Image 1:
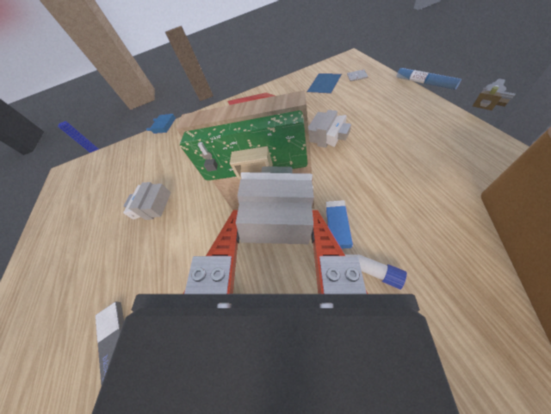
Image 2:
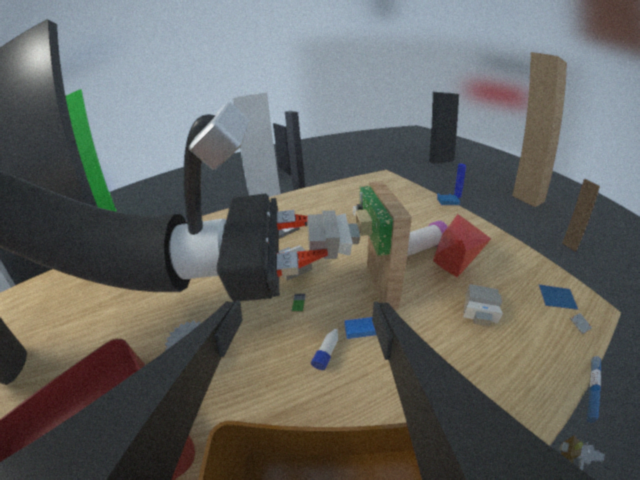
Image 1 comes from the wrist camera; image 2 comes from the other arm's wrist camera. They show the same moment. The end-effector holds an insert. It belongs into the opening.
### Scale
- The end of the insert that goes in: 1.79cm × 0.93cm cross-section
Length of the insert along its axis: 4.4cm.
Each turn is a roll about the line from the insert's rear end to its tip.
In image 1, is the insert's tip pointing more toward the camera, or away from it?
away
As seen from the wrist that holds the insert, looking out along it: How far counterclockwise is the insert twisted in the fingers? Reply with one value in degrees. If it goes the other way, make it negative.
0
